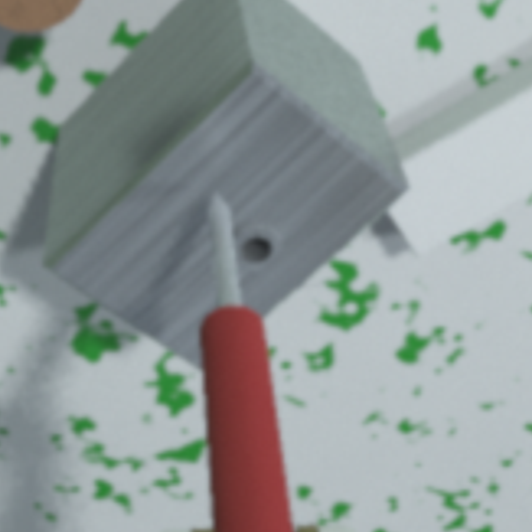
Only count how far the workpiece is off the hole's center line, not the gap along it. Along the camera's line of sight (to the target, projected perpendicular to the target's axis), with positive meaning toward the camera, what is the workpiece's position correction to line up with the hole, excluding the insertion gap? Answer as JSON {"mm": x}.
{"mm": -12.9}

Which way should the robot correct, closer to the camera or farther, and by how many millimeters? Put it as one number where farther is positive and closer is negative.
+12.9 mm

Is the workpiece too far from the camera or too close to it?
Too close to the camera, by 12.9 mm.

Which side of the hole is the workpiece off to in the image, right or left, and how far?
Left, 5.1 mm

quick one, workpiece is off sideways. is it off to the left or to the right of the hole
to the left
